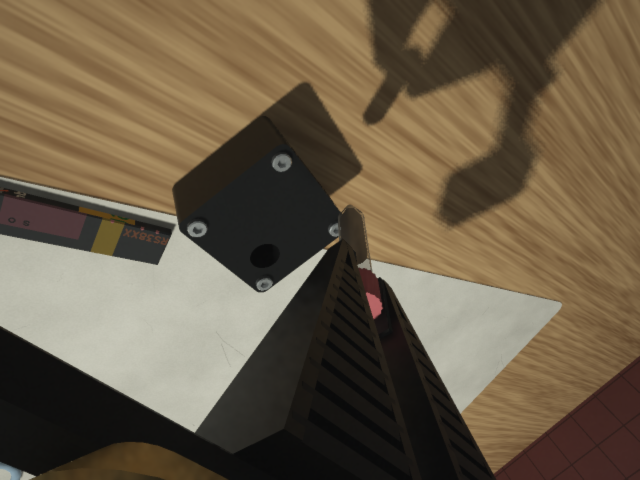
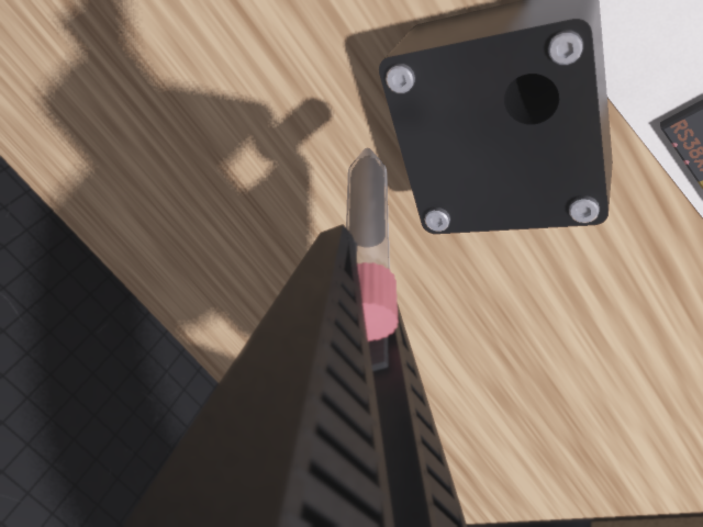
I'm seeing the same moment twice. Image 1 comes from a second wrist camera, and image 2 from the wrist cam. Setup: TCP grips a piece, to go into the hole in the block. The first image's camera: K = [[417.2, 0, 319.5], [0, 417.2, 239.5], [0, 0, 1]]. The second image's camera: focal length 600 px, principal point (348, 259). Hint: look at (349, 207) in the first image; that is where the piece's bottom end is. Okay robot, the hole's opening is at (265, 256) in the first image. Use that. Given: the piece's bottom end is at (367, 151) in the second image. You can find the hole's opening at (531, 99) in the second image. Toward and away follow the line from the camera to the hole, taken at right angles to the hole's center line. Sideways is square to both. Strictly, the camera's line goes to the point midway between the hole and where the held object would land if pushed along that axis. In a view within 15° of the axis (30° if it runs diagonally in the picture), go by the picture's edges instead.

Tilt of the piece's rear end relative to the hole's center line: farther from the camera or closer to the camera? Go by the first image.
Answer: Closer

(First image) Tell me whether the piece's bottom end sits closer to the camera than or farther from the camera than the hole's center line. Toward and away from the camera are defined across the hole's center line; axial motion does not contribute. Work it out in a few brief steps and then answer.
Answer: The first image: tip at (349, 207), hole at (265, 256)
The second image: tip at (367, 151), hole at (531, 99)
Let g be the gap along the axis, d the offset away from the first image's camera, and s the offset to the right in the first image
s ≈ 38.2 mm
In the first image it looks -4.8 mm out along the axis: 0.66 g + 0.74 d - 0.13 s = -4.8
In the second image it looks 22.4 mm out along the axis: 0.39 g - 0.88 d + 0.25 s = 22.4
Solving: g = 11.1 mm, d = -9.7 mm
Answer: Closer
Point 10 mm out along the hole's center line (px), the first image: (271, 271)
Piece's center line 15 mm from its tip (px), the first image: (352, 229)
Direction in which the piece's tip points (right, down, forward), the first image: [0.01, -0.57, 0.82]
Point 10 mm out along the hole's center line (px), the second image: (525, 117)
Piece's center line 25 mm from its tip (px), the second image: (367, 219)
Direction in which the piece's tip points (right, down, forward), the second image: [0.02, -0.73, 0.68]
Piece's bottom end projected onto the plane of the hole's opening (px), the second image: (381, 133)
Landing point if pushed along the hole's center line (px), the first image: (338, 192)

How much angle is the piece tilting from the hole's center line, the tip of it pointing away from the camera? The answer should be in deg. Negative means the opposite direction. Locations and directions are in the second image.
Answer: -1

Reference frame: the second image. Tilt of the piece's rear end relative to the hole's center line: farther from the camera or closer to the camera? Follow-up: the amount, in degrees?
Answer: 1 degree farther

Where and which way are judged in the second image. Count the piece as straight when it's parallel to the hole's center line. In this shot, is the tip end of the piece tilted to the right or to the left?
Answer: It's tilted to the left.

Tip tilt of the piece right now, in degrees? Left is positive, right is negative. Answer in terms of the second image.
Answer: +21°
